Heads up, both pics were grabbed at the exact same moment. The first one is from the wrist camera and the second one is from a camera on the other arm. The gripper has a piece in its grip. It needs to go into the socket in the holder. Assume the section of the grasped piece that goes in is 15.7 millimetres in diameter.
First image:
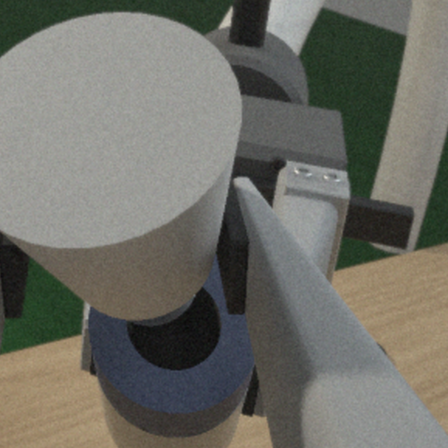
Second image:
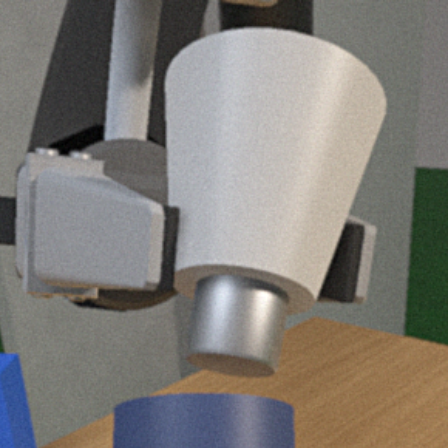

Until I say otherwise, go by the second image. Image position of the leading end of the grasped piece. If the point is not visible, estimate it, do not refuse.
[230, 365]
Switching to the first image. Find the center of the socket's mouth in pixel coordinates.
[173, 321]
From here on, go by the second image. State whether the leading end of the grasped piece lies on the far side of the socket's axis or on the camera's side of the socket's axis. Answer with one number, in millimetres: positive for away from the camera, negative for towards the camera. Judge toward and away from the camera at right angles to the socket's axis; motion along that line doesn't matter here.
-2.9
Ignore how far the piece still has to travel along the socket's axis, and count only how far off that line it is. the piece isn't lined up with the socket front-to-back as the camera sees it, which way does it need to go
back, away from the camera
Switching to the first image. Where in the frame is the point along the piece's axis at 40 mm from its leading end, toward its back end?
[104, 145]
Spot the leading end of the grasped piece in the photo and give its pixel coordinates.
[152, 283]
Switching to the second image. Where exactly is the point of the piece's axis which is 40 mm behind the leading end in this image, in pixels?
[268, 139]
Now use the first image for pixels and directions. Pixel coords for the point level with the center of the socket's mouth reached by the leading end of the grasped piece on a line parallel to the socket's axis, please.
[152, 299]
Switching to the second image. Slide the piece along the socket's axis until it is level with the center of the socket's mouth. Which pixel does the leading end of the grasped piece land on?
[230, 408]
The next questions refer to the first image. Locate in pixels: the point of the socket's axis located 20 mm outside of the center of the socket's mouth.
[175, 272]
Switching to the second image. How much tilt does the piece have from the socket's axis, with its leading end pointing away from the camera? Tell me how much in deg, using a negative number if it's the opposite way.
1.0
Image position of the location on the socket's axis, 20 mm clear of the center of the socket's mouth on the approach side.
[203, 296]
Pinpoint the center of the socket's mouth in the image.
[203, 411]
